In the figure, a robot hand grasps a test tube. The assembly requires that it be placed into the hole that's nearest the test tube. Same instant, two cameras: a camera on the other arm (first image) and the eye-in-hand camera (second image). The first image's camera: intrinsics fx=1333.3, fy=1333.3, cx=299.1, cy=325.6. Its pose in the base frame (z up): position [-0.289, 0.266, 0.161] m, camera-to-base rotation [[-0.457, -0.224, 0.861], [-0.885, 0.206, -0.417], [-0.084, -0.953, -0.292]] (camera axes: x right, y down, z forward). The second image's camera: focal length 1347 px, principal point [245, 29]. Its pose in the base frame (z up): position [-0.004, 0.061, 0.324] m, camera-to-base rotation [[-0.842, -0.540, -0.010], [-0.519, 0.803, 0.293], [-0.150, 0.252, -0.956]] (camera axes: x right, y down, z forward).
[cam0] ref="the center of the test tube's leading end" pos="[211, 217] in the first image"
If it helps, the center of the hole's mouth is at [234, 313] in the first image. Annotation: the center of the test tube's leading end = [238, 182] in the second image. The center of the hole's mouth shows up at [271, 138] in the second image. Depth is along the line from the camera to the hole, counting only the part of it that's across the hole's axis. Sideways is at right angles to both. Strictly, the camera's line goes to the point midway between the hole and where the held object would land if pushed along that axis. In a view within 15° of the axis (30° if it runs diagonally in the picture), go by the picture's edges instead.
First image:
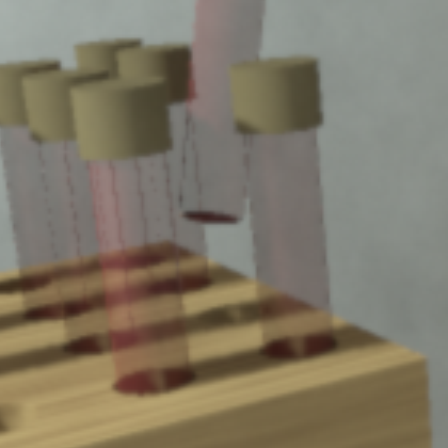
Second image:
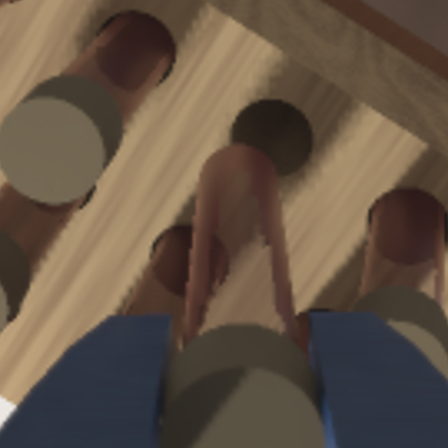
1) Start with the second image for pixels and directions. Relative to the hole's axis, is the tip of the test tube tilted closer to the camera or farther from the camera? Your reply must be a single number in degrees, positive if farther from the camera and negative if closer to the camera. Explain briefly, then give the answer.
If it were straight, the test tube would be seen about 23° from end-on
It's seen about 15° from end-on
Its rear end leans 23 - 15 = 8° closer to the camera, so its tip points farther from the camera
Answer: 8
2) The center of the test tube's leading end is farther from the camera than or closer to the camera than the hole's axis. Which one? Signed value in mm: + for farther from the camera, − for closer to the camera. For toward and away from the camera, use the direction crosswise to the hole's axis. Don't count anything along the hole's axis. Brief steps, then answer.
The second image: tip at [238, 182], hole at [271, 138]
The first image: tip at [211, 217], hole at [234, 313]
Let g be the gap along the axis, d the offset away from the second image's camera, and s the offset to the right in the second image
s ≈ -2.6 mm
In the second image it looks 9.5 mm out along the axis: 0.35 g + 0.94 d + 0.01 s = 9.5
In the first image it looks 21.6 mm out along the axis: 0.96 g - 0.15 d - 0.23 s = 21.6
Solving: g = 22.2 mm, d = 1.9 mm
Answer: 1.9
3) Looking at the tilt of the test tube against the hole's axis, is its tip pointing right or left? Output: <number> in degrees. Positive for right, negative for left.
-6
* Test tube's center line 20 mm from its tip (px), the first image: [219, 127]
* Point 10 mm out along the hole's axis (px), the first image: [229, 270]
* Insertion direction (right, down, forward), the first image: [0.08, 0.95, 0.29]
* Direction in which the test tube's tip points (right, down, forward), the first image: [-0.11, 0.95, 0.28]
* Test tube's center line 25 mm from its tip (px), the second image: [239, 222]
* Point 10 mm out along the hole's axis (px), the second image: [264, 156]
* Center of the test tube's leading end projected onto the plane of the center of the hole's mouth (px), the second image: [255, 141]
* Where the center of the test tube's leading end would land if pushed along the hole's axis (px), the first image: [221, 313]
